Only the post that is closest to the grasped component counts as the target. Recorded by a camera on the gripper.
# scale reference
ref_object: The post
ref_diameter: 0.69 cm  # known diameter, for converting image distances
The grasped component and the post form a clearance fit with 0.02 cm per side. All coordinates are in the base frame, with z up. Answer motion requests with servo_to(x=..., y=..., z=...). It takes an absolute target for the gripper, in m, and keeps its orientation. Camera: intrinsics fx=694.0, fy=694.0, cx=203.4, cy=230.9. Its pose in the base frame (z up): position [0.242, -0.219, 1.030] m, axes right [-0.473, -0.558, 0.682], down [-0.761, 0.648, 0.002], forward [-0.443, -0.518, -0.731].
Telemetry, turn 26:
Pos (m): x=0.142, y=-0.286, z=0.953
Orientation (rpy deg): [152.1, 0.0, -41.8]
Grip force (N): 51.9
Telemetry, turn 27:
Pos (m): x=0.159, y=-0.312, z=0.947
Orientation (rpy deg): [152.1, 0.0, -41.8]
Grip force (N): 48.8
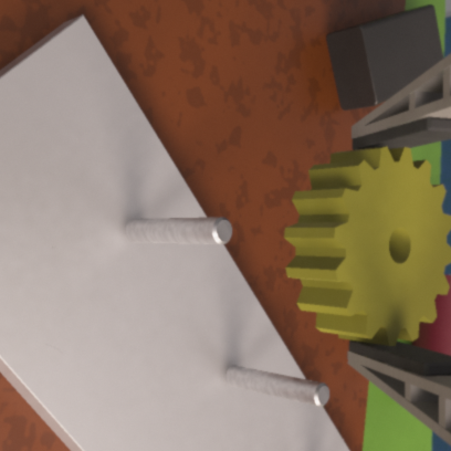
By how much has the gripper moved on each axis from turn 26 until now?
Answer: x=0.017, y=-0.026, z=-0.006

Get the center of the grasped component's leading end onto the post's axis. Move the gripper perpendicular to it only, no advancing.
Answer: servo_to(x=0.162, y=-0.313, z=0.947)

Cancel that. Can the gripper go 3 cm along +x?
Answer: servo_to(x=0.189, y=-0.312, z=0.947)
